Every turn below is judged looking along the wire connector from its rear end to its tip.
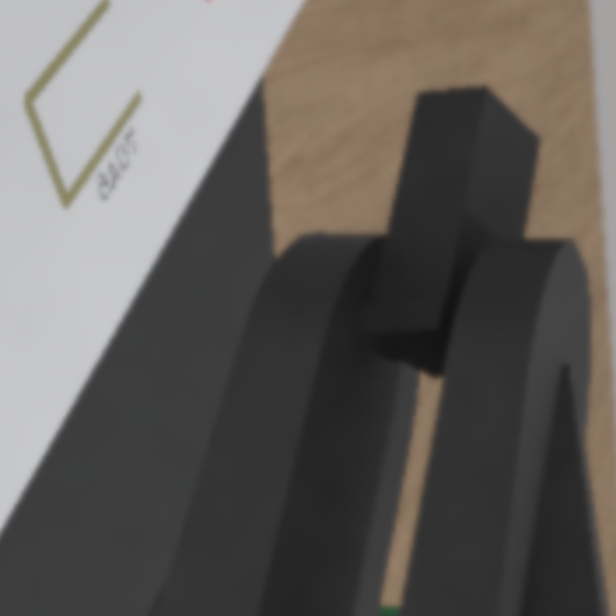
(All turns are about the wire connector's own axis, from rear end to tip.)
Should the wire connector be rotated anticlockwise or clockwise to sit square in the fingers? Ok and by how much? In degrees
15° clockwise

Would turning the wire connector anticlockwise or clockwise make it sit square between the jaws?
Clockwise
